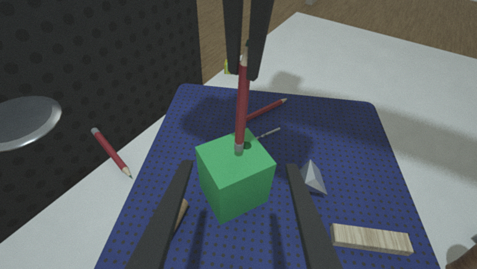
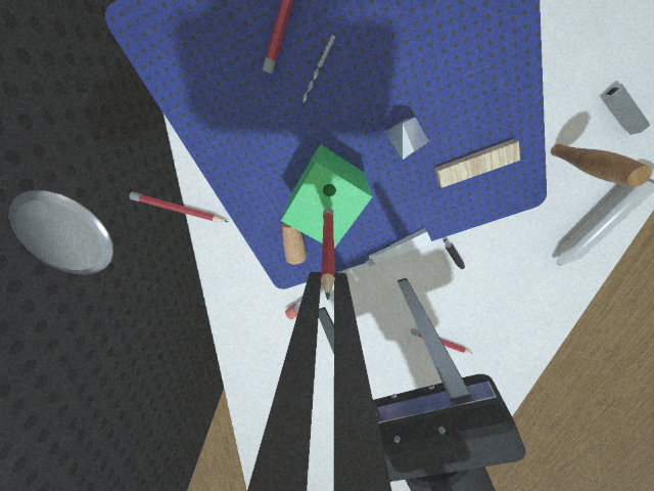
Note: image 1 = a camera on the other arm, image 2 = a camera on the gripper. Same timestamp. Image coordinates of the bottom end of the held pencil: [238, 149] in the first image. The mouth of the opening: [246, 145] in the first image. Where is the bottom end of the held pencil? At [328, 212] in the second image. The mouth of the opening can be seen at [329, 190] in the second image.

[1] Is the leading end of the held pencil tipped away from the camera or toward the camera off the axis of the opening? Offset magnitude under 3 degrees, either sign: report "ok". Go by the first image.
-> ok

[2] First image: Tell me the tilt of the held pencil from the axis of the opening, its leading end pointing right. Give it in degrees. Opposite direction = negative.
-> -1

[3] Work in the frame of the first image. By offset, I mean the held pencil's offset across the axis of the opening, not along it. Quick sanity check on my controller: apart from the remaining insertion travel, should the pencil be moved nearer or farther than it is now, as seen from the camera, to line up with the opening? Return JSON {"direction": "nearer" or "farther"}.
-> {"direction": "farther"}

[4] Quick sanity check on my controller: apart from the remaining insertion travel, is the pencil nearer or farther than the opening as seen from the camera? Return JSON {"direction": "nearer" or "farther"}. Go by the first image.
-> {"direction": "nearer"}
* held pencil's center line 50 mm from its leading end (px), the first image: [242, 107]
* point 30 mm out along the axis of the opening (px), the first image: [248, 123]
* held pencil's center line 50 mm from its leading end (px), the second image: [328, 243]
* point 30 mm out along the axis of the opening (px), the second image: [328, 204]
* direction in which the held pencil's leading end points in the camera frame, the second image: [0.01, -0.51, 0.86]
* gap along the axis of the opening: 8.9 mm
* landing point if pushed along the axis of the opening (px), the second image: [328, 207]
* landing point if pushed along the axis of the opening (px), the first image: [238, 155]

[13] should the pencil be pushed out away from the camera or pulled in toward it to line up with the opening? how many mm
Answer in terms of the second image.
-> pulled in toward the camera, 14.8 mm

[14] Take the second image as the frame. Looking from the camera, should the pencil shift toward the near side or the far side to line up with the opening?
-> Near side
